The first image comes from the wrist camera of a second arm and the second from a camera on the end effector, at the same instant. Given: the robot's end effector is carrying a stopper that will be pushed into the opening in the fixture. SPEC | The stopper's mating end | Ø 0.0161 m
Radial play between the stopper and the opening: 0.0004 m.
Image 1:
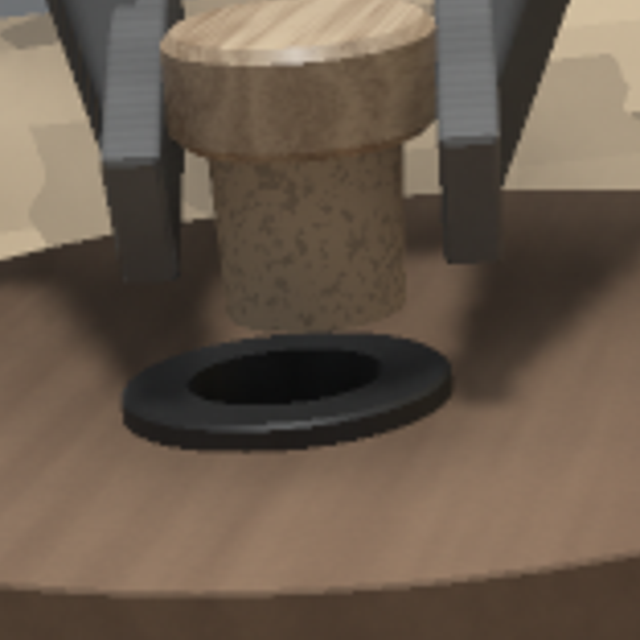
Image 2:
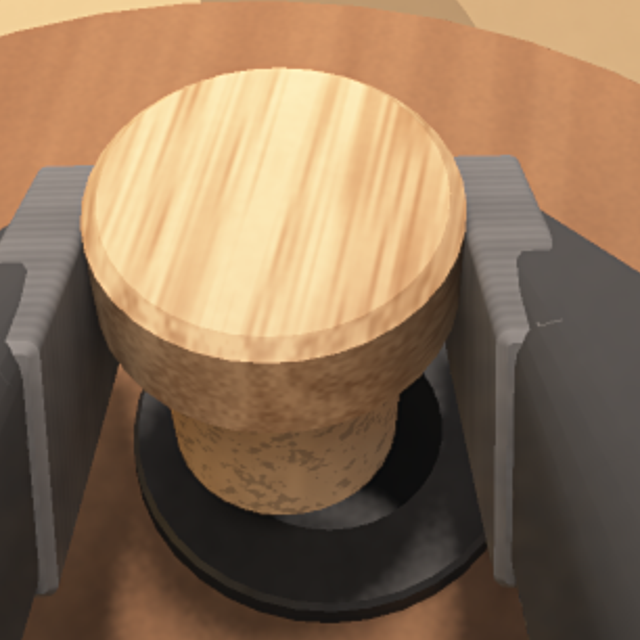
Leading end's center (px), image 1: [316, 305]
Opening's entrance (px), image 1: [285, 376]
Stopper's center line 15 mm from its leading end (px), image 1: [303, 128]
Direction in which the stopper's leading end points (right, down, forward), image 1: [0.08, 0.89, 0.45]
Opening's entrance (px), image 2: [327, 423]
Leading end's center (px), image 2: [285, 415]
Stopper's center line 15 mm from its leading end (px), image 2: [277, 282]
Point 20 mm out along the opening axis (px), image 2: [329, 260]
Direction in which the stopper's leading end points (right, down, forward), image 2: [0.03, 0.68, 0.73]
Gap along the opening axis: 5.2 mm
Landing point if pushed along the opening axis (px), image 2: [286, 453]
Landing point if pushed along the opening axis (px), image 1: [321, 365]
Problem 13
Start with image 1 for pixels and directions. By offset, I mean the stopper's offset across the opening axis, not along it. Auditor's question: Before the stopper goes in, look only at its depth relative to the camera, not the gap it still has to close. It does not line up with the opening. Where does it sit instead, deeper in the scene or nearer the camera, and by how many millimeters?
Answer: Deeper in the scene, 2.2 mm
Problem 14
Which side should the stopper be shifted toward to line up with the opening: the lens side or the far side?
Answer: the lens side
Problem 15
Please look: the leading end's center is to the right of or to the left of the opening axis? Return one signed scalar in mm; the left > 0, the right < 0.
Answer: -3.1
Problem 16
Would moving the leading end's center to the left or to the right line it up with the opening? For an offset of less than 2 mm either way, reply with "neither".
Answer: Left
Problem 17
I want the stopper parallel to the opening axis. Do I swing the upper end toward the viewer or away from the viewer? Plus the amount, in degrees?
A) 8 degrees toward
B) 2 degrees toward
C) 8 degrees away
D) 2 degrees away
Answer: D
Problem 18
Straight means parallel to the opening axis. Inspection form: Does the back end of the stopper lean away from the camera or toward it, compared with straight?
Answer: The back end leans 2° toward the camera.
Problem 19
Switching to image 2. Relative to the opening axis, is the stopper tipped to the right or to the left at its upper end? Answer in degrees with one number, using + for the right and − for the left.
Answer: -1
